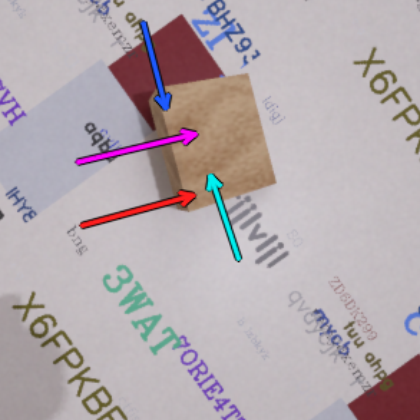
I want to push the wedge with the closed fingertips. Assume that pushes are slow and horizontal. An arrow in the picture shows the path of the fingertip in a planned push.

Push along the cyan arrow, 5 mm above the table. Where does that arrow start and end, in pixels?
From (238, 258) to (210, 176)

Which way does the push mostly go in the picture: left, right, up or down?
up

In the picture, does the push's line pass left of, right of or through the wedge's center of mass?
Through it

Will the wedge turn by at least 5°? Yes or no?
No
